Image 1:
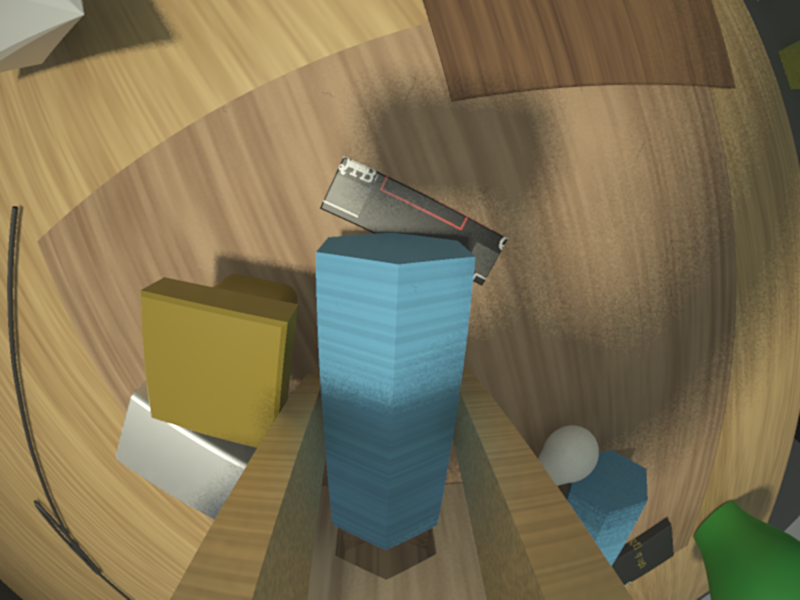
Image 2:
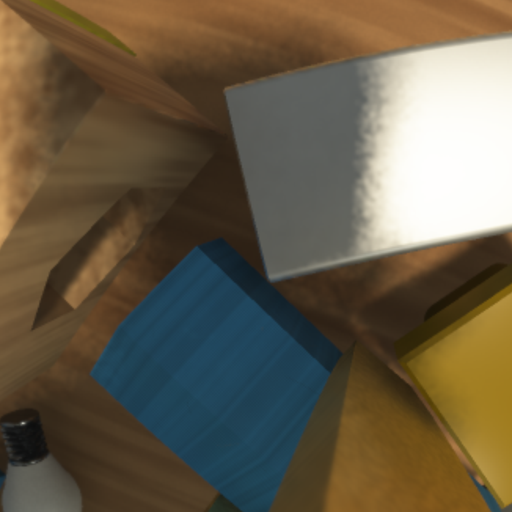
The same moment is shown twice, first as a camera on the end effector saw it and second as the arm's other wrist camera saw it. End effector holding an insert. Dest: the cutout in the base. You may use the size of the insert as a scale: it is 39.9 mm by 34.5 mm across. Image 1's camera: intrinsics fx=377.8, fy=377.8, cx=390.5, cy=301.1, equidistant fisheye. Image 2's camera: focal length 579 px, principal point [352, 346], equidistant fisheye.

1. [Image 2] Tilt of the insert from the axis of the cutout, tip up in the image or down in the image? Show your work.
Tip at [156, 302]
30 mm back along its center line: [261, 402]
If it were straight, that would be at [265, 398]
The difference has a component of 5.3 px down in the image
At about 4.8 px/mm, that's 5.3 / 4.8 = 1.1 mm
Its tail end leans asin(1.1 / 30) = 2° that way, so its tip points up in the image
Answer: up
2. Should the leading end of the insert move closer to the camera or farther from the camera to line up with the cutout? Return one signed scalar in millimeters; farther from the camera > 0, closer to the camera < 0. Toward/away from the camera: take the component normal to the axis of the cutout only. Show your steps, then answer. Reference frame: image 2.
Image 2: tip at [156, 302], cutout at [98, 255]
Image 1: tip at [384, 504], cutout at [385, 534]
Let g be the gap along the axis, d the offset away from image 2's camera, and s the offset downward in image 2
s ≈ -0.8 mm
In image 2 it looks 15.4 mm out along the axis: 0.97 g + 0.25 d = 15.4
In image 1 it looks 10.9 mm out along the axis: 0.59 g + 0.75 d - 0.3 s = 10.9
Solving: g = 15.3 mm, d = 2.2 mm
Answer: -2.2
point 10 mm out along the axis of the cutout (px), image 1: [385, 518]
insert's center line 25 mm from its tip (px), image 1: [386, 452]
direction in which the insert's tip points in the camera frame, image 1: [-0.03, 0.94, 0.33]
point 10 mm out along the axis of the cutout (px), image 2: [133, 287]
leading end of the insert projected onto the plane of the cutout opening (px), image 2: [103, 254]
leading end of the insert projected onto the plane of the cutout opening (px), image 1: [385, 529]
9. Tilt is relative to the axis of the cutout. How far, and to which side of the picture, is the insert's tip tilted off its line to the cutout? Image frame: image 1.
2° to the left
